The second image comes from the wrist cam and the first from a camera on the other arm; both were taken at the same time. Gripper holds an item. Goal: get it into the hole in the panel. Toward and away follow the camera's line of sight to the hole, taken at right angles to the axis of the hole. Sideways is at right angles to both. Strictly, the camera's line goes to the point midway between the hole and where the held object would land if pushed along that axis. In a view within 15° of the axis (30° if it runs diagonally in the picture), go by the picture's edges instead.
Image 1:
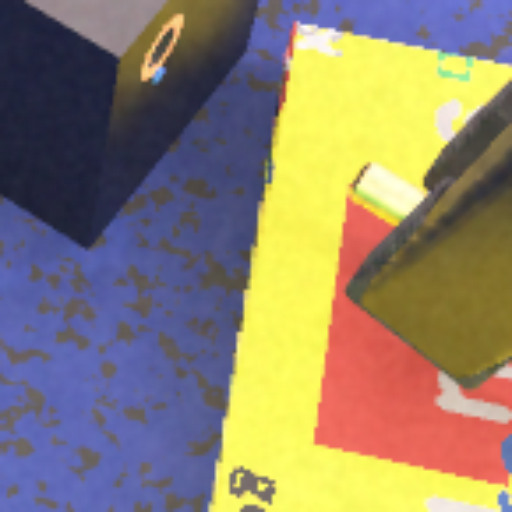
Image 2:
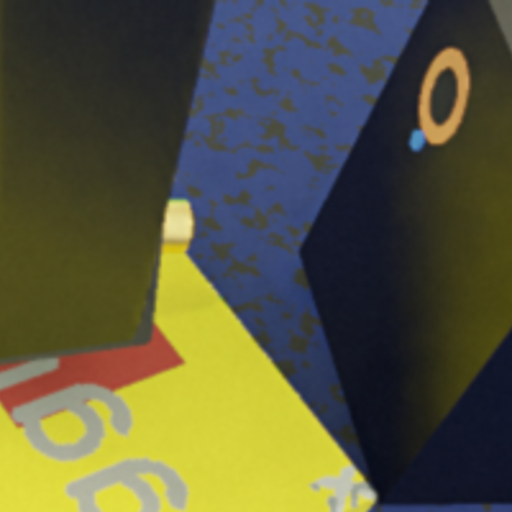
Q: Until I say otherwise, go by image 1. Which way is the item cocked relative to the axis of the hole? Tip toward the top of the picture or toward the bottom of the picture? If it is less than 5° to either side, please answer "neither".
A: neither

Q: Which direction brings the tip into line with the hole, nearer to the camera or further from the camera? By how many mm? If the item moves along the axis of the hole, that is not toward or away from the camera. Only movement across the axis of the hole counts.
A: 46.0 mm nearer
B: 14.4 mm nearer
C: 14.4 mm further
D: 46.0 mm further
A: B

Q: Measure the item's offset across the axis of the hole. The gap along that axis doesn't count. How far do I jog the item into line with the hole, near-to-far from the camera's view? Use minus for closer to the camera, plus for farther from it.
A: -14.4 mm

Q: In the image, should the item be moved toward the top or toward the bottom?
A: Top

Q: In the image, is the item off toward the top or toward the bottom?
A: Bottom
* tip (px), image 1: (357, 177)
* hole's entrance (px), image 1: (161, 47)
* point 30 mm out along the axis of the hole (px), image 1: (379, 176)
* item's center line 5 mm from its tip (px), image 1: (393, 198)
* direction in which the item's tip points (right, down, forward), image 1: [-0.81, -0.50, 0.30]
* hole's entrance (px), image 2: (443, 96)
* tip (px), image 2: (189, 226)
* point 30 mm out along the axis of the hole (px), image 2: (178, 79)
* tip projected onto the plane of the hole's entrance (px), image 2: (406, 234)
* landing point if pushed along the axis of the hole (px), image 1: (179, 70)
